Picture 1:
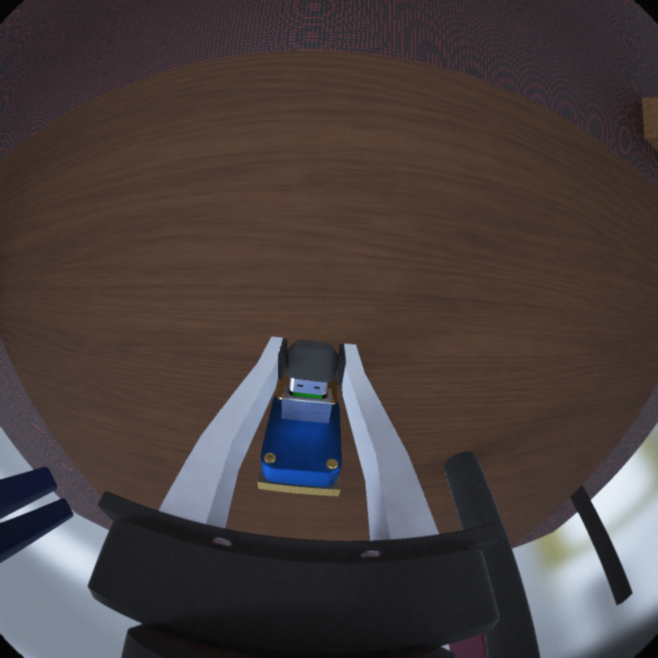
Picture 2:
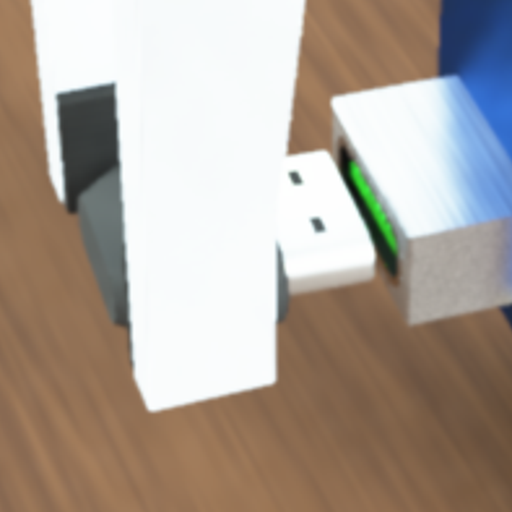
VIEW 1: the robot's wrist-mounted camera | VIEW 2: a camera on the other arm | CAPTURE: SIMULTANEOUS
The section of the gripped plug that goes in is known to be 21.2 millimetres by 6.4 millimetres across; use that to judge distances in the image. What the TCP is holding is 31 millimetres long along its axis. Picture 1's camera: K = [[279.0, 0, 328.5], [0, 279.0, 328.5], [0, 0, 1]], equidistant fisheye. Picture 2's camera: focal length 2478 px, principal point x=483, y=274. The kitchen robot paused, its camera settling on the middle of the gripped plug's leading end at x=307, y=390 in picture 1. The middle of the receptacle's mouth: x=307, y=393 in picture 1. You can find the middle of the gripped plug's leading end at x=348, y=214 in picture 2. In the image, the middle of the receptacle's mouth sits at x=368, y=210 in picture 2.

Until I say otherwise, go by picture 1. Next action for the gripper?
It's lined up and straight, so push it straight in.
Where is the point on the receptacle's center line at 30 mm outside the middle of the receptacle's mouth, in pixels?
x=312, y=350
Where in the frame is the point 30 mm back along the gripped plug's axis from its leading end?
x=313, y=346
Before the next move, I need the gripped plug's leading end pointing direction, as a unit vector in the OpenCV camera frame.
[-0.14, 0.87, 0.47]
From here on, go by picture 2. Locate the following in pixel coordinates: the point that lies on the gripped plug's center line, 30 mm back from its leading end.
x=103, y=257
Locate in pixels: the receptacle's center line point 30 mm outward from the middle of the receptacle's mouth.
x=126, y=259
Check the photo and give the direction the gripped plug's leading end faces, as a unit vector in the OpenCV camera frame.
[0.94, -0.17, 0.29]
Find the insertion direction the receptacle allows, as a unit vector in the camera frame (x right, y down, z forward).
[0.93, -0.20, 0.30]
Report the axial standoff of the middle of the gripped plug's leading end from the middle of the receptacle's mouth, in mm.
2.5 mm
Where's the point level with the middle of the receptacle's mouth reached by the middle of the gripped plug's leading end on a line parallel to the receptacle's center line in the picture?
x=368, y=210
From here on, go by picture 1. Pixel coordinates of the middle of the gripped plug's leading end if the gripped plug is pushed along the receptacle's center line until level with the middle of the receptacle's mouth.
x=307, y=393
